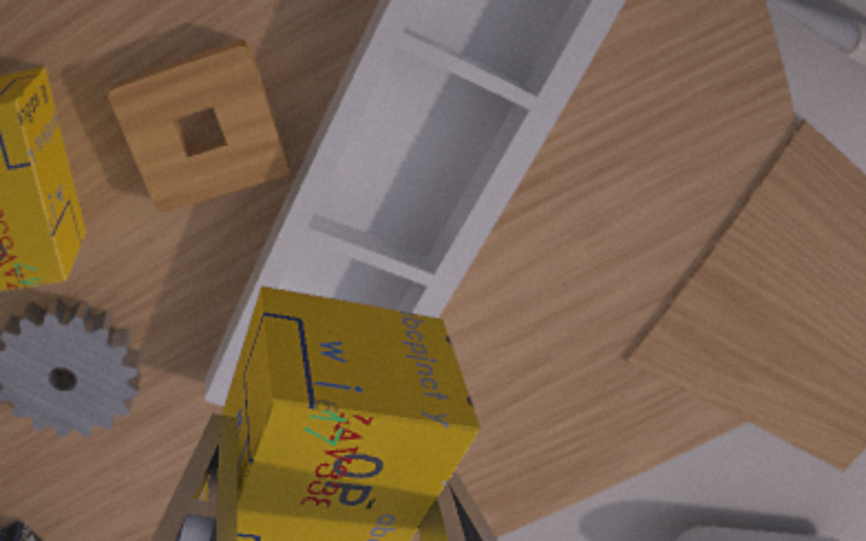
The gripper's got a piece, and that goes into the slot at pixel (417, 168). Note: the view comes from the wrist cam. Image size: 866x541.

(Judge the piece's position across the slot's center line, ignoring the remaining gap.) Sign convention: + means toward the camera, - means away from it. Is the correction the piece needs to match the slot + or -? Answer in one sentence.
The correction is +.

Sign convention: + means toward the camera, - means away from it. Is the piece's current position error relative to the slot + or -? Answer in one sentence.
The error is -.

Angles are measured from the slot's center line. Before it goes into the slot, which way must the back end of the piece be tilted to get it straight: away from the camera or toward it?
The back end must be tilted 6° toward the camera.

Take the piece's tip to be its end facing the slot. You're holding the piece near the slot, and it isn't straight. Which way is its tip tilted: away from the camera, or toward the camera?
toward

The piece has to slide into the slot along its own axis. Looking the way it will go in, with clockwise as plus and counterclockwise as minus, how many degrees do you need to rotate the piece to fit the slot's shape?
+7°

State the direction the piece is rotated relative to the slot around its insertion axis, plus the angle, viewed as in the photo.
counterclockwise, 7°

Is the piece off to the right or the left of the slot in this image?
The left

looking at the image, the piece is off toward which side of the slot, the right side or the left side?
the left side
